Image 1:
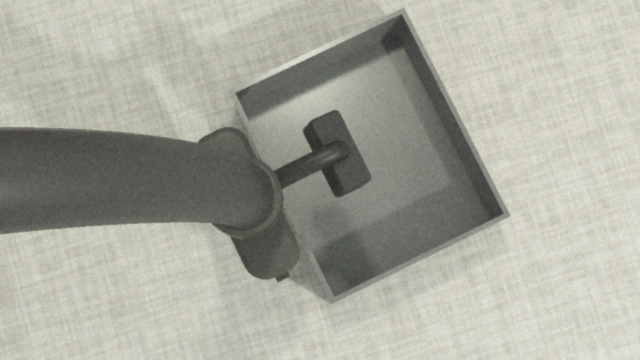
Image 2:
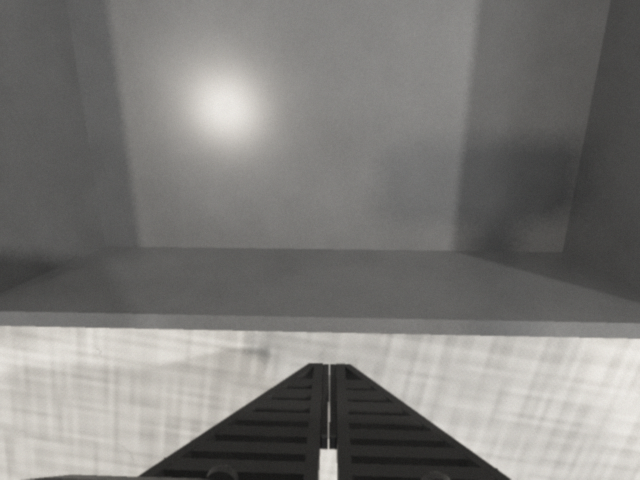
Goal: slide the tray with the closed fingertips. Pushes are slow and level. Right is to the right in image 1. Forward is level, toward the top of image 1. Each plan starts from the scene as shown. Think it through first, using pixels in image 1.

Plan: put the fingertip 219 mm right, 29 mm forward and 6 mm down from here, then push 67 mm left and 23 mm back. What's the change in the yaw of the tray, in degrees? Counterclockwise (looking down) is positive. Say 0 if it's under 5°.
Center of mass: (366, 159)
Path: (525, 178) to (442, 205)
Looking along the push, its line passes 56 mm left of the center of mass.
Pushing on the left turns it clockwise.
Answer: -10

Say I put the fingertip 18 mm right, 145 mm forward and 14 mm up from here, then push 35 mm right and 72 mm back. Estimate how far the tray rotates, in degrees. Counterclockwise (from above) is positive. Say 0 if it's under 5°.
Center of mass: (366, 159)
Path: (275, 31) to (319, 119)
Looking along the push, its line passes 23 mm right of the center of mass.
Pushing on the right turns it counterclockwise.
Answer: 7
